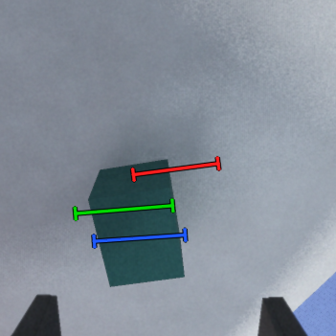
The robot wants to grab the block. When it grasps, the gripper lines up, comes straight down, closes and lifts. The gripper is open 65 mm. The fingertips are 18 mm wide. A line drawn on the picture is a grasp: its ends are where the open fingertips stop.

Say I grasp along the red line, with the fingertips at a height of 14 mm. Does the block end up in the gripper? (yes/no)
no
